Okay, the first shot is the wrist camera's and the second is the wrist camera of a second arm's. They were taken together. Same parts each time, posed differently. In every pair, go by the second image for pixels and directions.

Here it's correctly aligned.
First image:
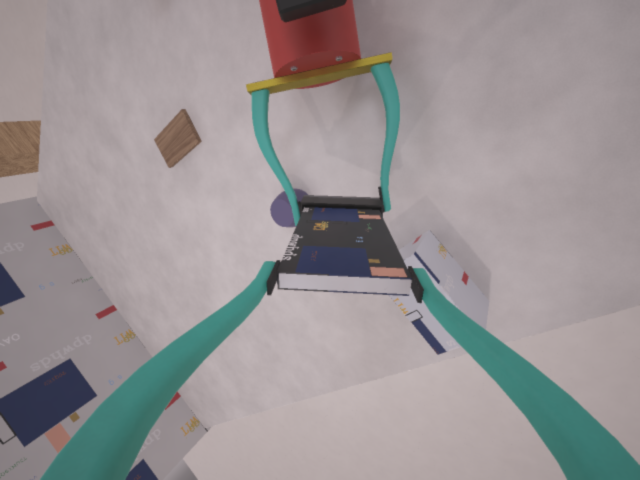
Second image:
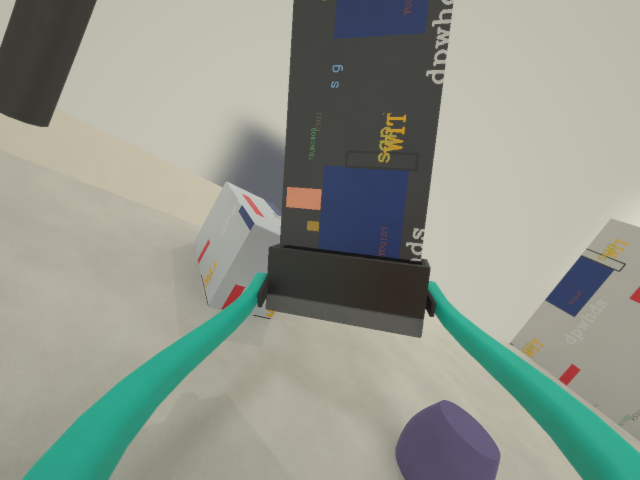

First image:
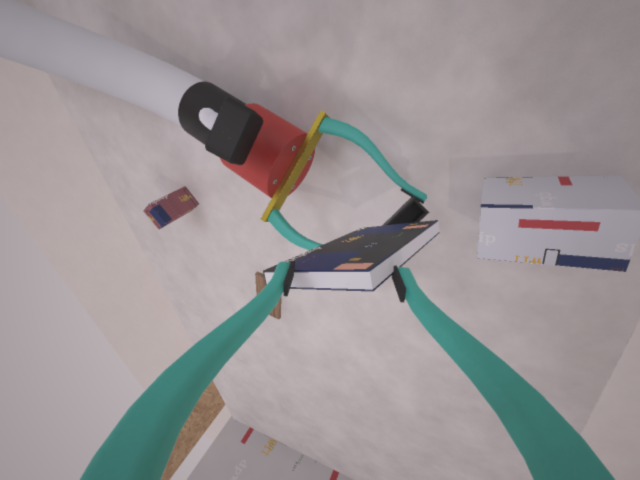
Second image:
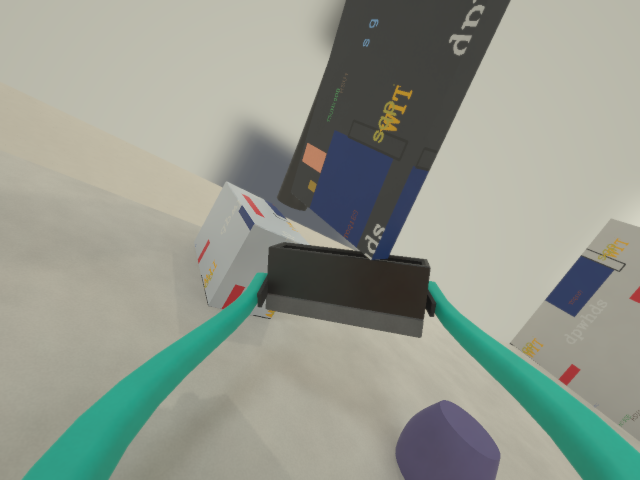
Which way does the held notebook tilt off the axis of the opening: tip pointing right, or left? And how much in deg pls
left, 15°

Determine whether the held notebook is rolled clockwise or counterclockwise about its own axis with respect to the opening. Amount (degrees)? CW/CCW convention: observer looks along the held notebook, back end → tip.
clockwise, 36°

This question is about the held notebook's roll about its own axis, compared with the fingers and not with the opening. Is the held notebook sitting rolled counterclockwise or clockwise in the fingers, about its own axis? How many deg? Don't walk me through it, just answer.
counterclockwise, 15°

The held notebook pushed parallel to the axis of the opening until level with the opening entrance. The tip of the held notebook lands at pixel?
[330, 250]

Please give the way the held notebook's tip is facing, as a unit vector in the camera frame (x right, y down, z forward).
[-0.31, 0.86, 0.41]

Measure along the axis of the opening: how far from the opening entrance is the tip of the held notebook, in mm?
13.0 mm

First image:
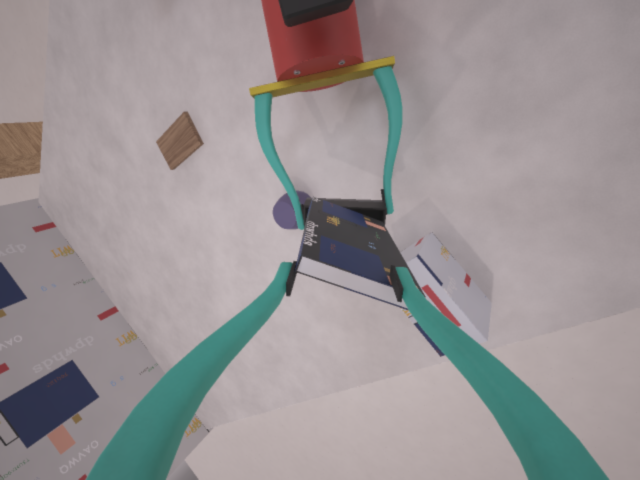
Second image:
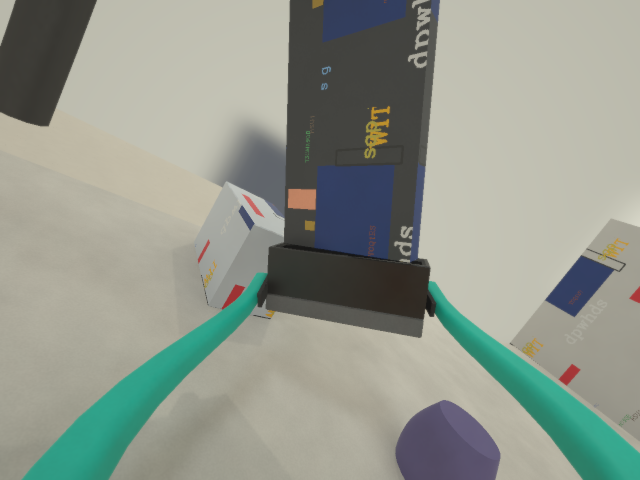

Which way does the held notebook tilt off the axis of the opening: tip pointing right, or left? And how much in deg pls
right, 2°

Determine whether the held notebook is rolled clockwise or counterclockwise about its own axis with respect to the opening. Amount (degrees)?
clockwise, 19°

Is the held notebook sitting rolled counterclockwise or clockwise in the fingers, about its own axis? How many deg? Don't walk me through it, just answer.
clockwise, 19°

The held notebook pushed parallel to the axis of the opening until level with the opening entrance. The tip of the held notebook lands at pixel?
[343, 253]

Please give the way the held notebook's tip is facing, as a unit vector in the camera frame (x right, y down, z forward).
[-0.04, 0.99, 0.14]

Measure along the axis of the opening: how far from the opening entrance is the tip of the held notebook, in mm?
1.2 mm
